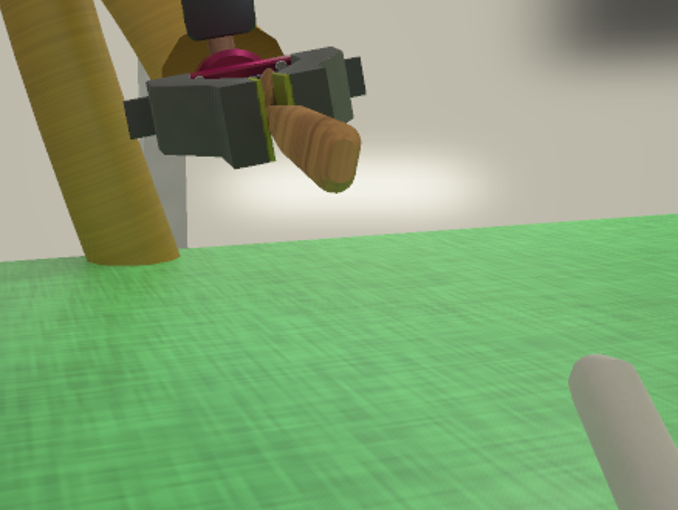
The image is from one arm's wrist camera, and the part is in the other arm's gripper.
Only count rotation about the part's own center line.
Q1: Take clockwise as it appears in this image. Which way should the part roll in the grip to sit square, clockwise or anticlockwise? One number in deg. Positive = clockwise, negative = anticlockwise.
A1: -21
